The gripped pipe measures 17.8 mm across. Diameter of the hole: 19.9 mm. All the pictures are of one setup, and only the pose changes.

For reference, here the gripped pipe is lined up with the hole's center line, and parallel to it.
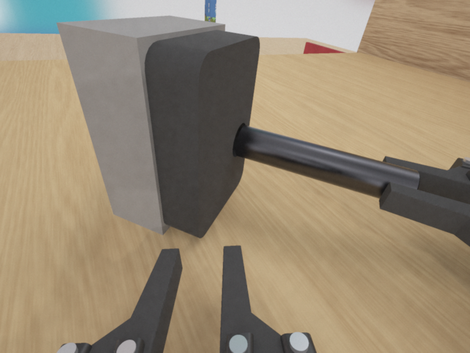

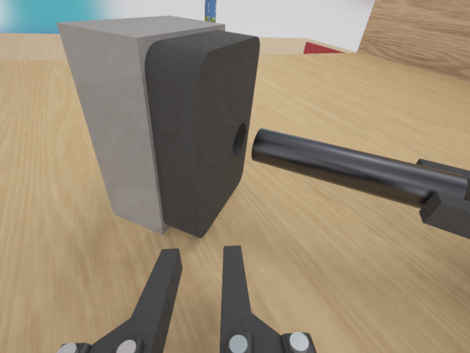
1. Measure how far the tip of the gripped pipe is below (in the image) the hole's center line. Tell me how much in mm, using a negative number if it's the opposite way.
-0.5

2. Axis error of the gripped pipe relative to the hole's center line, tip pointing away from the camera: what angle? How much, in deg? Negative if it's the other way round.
5
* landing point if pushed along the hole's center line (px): (236, 138)
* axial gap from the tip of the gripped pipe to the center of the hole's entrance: 12.4 mm

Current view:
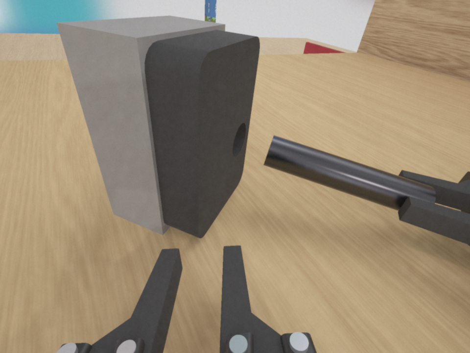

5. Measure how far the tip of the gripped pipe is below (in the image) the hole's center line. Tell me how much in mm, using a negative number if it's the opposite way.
0.9

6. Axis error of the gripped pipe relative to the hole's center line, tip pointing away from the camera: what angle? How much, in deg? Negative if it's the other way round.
-10
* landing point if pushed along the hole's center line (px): (240, 142)
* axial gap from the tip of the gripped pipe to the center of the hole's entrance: 17.0 mm

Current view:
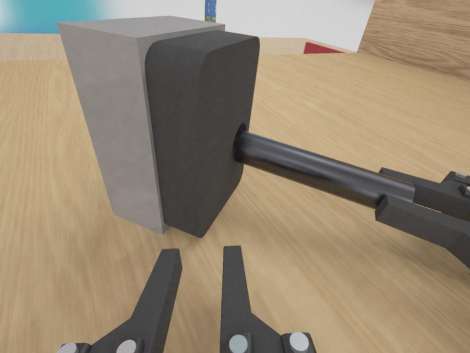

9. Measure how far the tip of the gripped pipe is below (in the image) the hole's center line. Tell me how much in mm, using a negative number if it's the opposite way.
3.0

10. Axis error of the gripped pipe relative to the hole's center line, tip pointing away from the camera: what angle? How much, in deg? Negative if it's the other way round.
-2
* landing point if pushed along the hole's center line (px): (237, 145)
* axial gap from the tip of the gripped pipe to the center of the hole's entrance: 1.9 mm

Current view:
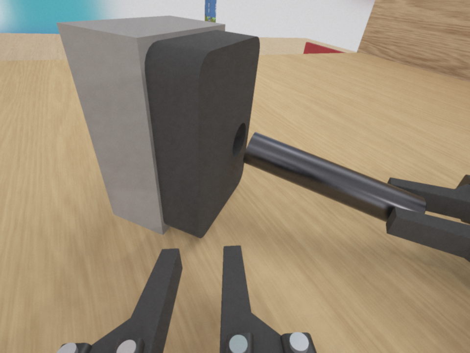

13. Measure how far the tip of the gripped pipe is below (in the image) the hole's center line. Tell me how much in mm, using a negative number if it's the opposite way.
2.2

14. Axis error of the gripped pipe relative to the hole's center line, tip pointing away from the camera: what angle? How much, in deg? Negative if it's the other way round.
-4
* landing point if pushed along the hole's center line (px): (236, 143)
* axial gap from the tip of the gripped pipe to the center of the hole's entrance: 8.0 mm

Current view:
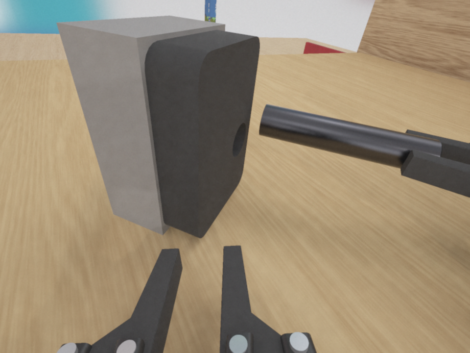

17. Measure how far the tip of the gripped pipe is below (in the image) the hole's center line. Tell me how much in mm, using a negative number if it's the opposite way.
-14.4

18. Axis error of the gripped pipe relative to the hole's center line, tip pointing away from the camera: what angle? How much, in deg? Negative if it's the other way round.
-3
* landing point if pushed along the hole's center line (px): (249, 116)
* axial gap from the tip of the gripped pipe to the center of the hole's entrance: 8.7 mm

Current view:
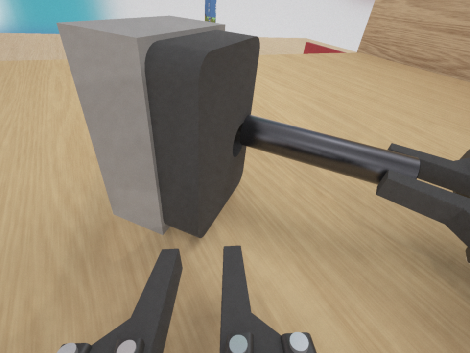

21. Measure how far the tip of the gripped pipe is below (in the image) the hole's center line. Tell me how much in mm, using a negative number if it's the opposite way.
-6.6

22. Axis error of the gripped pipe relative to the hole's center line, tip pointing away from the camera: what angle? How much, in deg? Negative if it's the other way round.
1
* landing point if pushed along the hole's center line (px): (244, 129)
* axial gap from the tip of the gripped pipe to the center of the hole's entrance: 0.7 mm
